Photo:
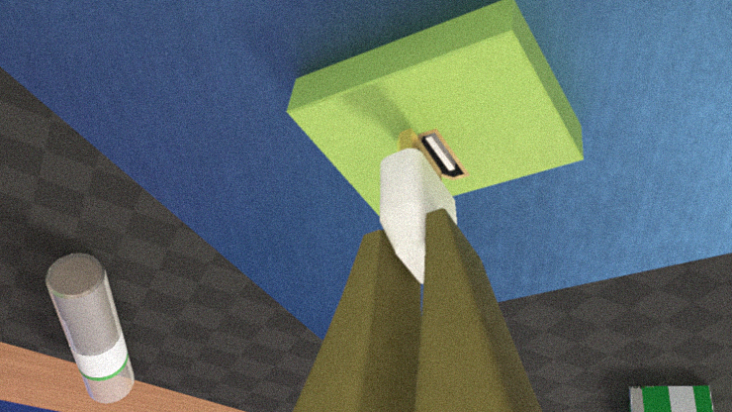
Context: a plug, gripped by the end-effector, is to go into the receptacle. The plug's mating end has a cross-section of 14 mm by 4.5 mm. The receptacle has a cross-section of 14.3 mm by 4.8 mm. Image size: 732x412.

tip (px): (417, 153)
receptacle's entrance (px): (440, 156)
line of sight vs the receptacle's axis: 47°
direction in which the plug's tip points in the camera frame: [-0.04, -0.68, 0.74]
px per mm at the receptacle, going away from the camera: 3.1
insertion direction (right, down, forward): [0.08, -0.74, 0.66]
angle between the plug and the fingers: 3°
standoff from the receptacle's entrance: 3 mm
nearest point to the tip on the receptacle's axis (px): (439, 165)
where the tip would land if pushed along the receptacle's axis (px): (418, 144)
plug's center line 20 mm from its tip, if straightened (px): (407, 228)
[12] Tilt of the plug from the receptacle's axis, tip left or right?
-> left
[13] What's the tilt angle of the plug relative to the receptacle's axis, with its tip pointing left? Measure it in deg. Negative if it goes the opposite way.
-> 6
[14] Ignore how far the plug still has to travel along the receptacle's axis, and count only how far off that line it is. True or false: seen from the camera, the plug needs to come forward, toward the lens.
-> False
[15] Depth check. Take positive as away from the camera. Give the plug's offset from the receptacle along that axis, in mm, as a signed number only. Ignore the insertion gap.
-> -3
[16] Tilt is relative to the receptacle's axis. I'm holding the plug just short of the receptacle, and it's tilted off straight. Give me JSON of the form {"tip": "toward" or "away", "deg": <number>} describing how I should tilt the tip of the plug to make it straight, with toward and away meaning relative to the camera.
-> {"tip": "toward", "deg": 6}
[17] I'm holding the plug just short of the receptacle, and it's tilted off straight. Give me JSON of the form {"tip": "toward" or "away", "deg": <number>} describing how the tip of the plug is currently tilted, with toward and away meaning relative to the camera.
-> {"tip": "away", "deg": 6}
